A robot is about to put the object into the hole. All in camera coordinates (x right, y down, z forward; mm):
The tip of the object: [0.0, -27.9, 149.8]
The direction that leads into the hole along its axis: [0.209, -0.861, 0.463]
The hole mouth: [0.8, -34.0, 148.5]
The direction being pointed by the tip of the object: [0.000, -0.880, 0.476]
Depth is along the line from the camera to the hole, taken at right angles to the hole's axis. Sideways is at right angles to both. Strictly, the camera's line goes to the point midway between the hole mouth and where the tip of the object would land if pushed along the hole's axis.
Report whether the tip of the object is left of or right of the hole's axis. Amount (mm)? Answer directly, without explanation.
right, 0.9 mm
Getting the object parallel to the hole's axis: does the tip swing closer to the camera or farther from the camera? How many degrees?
closer, 2°
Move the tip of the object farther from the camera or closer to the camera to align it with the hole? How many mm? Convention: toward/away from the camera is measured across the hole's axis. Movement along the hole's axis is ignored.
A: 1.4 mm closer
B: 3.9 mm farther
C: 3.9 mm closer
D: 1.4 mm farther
C
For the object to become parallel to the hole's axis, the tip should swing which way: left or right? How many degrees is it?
right, 12°
